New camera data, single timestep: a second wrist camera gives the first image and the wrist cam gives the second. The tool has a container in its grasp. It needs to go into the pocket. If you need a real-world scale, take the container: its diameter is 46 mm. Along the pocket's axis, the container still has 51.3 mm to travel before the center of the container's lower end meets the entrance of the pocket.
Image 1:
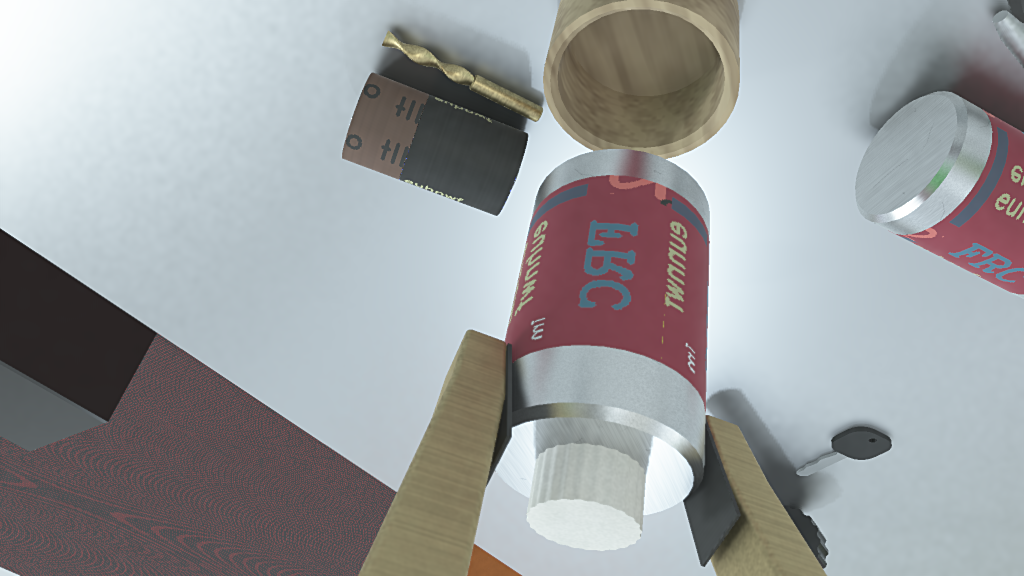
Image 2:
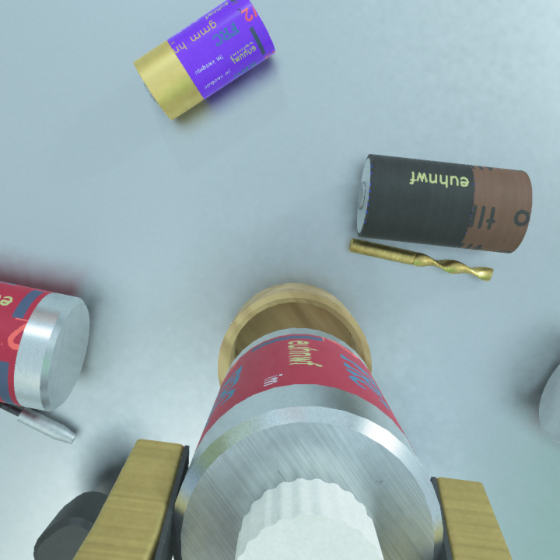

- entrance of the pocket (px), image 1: (639, 87)
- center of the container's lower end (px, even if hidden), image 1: (621, 210)
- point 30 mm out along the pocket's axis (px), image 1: (631, 152)
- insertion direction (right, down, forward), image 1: [0.17, -0.76, 0.63]
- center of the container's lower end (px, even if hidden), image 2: (298, 403)
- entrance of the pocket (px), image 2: (294, 368)
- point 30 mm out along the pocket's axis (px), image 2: (295, 390)
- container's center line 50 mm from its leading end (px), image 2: (302, 475)
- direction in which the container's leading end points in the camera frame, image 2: [0.01, -0.10, 0.99]
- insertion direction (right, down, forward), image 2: [0.01, -0.10, 0.99]
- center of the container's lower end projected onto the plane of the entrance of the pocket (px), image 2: (295, 362)
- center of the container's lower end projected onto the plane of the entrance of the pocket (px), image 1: (635, 92)

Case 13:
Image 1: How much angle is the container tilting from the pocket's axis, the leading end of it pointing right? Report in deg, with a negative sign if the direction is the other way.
0

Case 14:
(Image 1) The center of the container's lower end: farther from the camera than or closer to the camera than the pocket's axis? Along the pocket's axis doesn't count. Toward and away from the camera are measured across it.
farther

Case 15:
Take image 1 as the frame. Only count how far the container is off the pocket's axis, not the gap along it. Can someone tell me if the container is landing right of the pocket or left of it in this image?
It's landing left of it.

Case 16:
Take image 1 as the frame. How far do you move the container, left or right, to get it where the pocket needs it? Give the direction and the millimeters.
0.8 mm right

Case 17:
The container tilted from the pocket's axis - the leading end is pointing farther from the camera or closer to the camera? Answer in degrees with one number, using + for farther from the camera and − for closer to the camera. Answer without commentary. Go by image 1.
0
